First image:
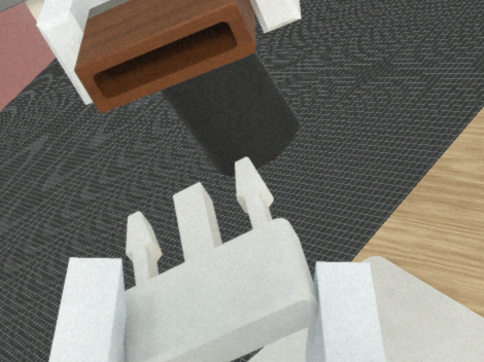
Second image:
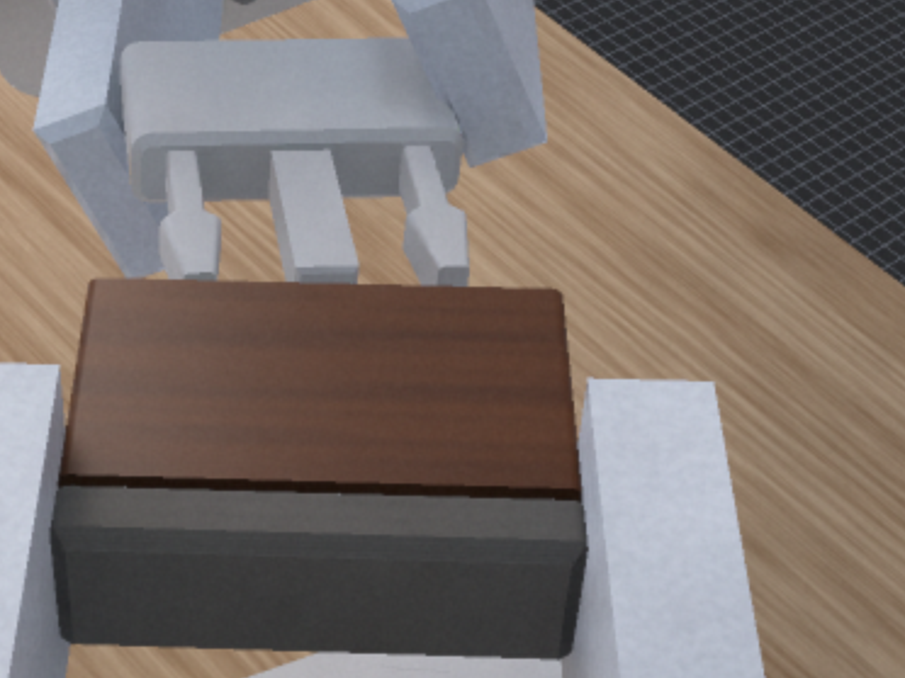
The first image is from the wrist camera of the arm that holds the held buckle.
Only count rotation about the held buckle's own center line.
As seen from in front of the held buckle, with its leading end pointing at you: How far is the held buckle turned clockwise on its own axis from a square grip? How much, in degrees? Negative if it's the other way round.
27
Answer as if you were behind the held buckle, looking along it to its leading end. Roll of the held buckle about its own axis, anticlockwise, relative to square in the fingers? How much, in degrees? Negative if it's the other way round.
27
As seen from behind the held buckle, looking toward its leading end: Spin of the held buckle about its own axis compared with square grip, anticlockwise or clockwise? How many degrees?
27° anticlockwise
